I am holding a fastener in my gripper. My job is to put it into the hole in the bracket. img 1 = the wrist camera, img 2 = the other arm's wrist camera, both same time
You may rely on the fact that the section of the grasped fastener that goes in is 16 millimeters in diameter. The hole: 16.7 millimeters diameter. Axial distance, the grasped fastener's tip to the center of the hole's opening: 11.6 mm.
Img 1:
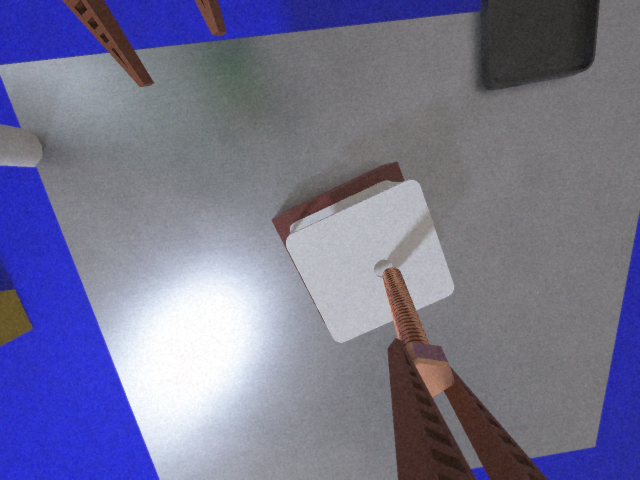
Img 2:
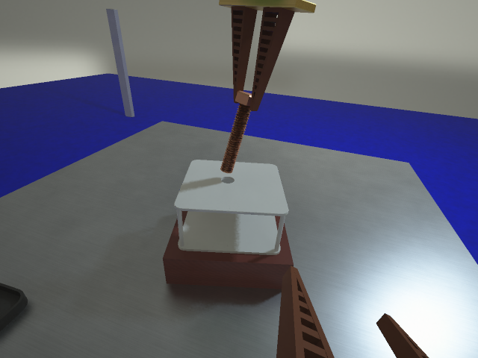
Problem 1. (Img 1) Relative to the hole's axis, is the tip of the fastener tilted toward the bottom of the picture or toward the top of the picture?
Up
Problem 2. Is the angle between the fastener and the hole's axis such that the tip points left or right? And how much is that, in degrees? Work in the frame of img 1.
9 degrees right
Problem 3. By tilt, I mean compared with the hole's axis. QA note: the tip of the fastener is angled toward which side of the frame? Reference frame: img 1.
Right
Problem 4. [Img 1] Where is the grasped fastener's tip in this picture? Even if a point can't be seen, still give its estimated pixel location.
[391, 274]
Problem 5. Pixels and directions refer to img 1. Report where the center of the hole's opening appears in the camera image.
[383, 268]
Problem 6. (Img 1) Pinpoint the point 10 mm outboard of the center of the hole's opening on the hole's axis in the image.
[387, 272]
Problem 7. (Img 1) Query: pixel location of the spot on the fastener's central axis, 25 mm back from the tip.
[397, 293]
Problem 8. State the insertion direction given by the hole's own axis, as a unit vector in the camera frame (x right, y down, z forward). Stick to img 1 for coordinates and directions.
[-0.06, -0.23, 0.97]
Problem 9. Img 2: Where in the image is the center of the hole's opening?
[227, 179]
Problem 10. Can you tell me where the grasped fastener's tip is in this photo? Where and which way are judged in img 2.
[226, 170]
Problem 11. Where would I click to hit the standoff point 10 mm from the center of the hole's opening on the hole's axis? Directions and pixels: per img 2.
[228, 172]
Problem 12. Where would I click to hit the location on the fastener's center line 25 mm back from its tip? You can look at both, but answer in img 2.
[231, 152]
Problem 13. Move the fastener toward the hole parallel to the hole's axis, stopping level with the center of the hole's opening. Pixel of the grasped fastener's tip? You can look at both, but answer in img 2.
[225, 178]
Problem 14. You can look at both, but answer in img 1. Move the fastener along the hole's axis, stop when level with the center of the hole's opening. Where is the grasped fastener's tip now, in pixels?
[386, 270]
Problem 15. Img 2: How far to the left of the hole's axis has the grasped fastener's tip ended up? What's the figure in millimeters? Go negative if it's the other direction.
2.4
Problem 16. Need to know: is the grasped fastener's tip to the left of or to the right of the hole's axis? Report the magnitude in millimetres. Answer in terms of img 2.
2.4 mm left
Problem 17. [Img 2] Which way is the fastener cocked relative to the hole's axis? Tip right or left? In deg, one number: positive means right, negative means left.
-13
